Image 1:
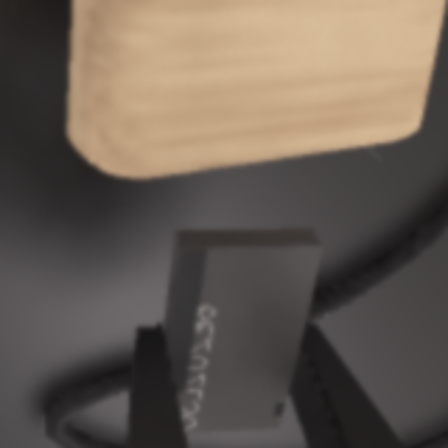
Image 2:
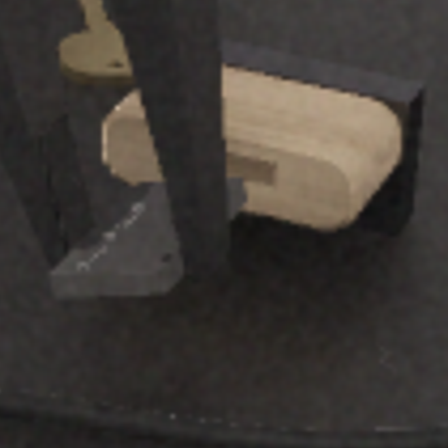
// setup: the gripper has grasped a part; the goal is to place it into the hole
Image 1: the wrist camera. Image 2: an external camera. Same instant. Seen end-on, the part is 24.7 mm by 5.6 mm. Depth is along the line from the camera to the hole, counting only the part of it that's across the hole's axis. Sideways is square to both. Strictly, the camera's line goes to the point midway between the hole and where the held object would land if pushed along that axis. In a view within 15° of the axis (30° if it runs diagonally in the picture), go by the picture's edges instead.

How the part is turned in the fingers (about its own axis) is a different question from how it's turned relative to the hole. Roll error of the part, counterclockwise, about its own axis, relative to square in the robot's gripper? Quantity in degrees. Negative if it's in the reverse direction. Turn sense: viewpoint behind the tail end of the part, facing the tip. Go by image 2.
0.0
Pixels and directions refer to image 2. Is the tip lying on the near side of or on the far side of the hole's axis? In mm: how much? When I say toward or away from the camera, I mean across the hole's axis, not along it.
near side, 2.1 mm
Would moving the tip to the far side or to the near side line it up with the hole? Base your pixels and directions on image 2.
far side
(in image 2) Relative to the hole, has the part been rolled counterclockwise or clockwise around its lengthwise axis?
counterclockwise
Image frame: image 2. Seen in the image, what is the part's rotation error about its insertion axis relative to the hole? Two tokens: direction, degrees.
anticlockwise 16.2
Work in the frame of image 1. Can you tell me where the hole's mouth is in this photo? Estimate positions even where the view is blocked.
[255, 138]
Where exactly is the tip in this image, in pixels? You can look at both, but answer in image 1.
[249, 237]
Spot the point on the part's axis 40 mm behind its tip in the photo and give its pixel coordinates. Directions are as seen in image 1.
[217, 411]
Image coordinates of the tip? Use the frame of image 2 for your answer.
[193, 190]
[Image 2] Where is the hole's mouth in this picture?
[222, 163]
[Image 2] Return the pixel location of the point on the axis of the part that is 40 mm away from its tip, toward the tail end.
[112, 277]
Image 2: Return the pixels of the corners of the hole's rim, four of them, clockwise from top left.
[171, 139], [276, 163], [274, 187], [169, 163]
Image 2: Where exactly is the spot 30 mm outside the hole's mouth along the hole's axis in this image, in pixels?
[165, 223]
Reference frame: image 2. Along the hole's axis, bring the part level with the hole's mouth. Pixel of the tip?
[226, 156]
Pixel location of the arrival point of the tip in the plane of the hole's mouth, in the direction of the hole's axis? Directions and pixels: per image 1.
[265, 143]
